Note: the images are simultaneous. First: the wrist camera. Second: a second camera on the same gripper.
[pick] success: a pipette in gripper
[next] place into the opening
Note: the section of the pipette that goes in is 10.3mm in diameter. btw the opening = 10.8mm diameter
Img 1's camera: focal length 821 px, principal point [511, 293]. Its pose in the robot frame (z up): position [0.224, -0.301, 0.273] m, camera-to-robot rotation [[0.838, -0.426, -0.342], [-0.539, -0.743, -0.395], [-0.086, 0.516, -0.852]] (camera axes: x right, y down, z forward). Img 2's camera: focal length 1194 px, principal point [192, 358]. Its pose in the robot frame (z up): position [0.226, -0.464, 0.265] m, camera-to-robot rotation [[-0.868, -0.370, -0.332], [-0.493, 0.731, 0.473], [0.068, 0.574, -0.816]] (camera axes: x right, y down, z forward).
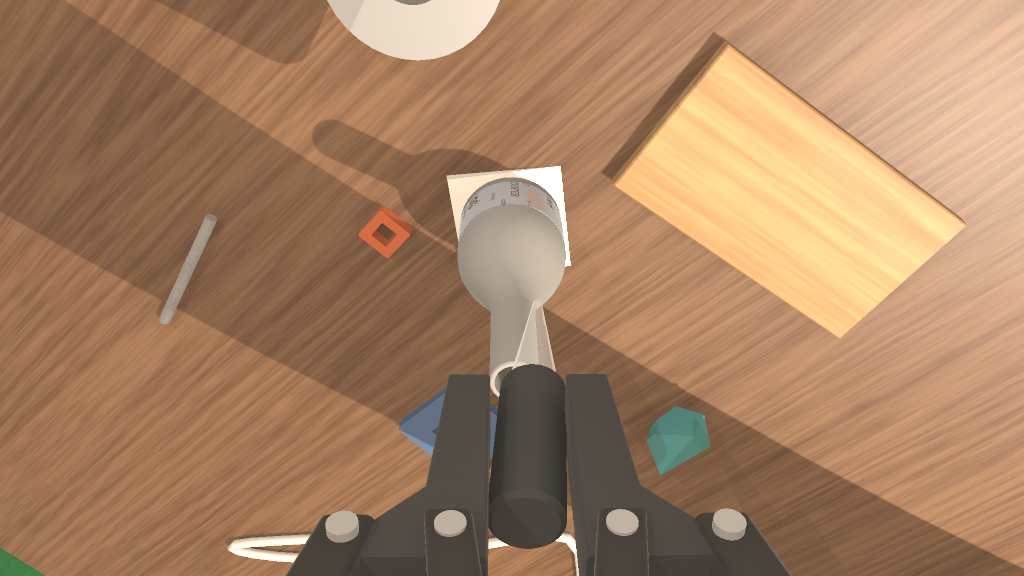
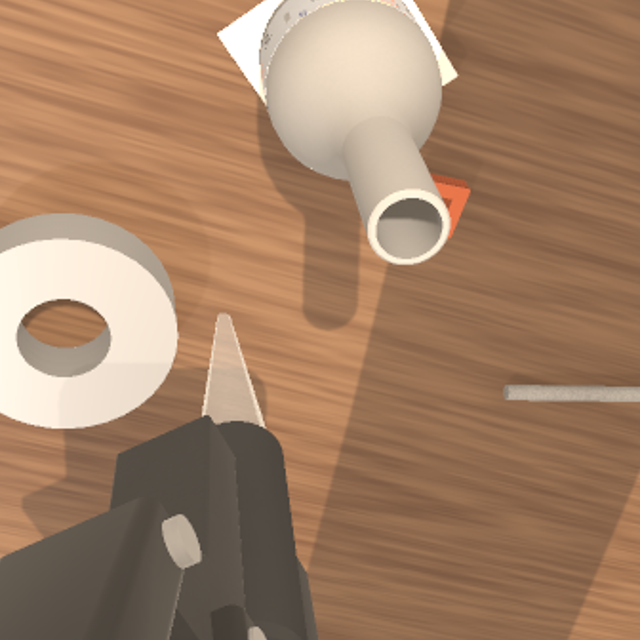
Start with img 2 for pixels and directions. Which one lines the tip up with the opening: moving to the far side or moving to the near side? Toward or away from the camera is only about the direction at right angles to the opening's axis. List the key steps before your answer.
Img 2: tip at [223, 318], opening at [409, 228]
Img 1: tip at [537, 303], opening at [514, 382]
Let g be the gap along the axis, d the offset away from img 2's camera, and s the offset to the right in img 2
s ≈ -31.7 mm
In img 2 it looks 1.9 mm out along the axis: 0.45 g + 0.88 d + 0.16 s = 1.9
In img 1 it looks -18.4 mm out along the axis: 0.6 g - 0.2 d + 0.78 s = -18.4
Solving: g = 11.3 mm, d = 2.2 mm
=> near side
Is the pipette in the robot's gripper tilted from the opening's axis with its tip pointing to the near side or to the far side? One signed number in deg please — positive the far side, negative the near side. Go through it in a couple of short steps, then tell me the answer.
If it were straight, the pipette would be seen about 29° from end-on
It's seen about 33° from end-on
Its back end leans 33 - 29 = 4° to the far side, so its tip points to the near side
=> -4
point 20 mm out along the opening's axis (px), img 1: [515, 431]
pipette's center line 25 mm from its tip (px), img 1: [534, 363]
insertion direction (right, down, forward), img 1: [-0.01, -0.51, 0.86]
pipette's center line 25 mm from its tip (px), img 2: [231, 414]
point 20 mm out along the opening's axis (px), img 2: [432, 285]
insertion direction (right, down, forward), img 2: [-0.01, -0.51, 0.86]
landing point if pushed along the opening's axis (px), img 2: [221, 285]
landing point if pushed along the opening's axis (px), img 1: [535, 279]
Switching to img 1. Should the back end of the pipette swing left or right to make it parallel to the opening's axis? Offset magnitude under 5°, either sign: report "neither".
neither
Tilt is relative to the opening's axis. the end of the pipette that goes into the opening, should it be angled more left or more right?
left
